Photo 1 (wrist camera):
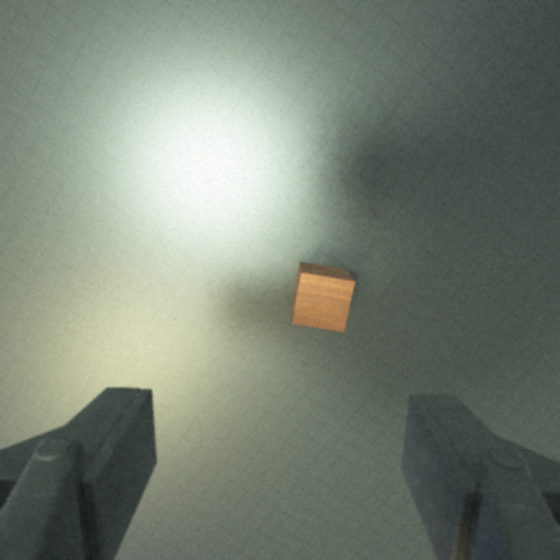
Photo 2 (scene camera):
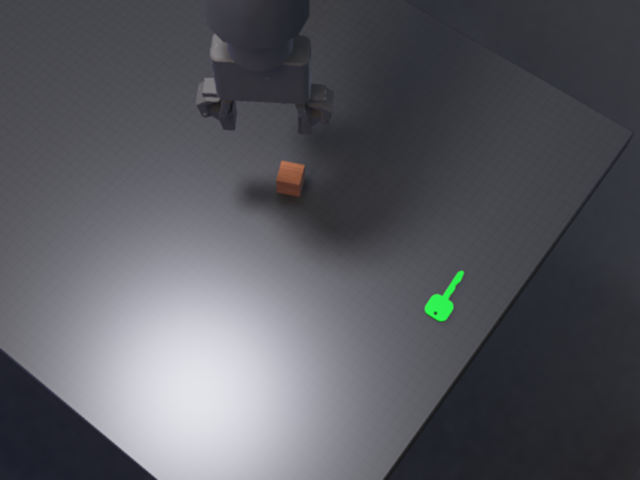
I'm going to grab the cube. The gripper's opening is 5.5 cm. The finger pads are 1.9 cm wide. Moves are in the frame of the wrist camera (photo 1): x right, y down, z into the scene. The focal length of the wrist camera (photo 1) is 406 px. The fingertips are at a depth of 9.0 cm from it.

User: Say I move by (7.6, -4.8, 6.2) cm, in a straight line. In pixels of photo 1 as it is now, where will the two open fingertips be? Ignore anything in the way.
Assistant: (410, 237) and (557, 240)

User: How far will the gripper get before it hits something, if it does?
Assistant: All the way

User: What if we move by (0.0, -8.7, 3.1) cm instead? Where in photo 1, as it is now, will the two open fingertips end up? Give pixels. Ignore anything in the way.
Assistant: (187, 95) and (372, 98)

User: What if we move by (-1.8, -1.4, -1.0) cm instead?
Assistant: (49, 375) and (329, 381)
